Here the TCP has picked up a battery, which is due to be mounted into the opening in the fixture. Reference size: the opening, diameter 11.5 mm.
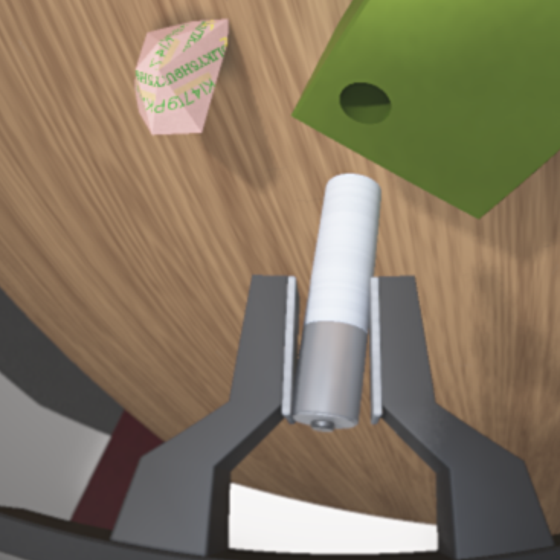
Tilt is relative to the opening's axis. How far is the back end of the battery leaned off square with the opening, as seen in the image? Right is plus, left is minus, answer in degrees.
9°
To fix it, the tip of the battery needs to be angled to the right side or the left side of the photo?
It needs to be angled to the right side.
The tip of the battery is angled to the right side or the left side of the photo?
It is angled to the left side.
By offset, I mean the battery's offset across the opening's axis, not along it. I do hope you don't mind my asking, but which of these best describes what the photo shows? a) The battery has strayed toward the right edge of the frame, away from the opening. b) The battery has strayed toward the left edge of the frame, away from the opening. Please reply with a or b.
a
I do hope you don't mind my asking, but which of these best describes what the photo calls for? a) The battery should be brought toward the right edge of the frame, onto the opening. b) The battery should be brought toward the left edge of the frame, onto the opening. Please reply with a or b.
b
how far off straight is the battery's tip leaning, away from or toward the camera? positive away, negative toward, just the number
-5°
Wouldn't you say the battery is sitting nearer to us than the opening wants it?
No
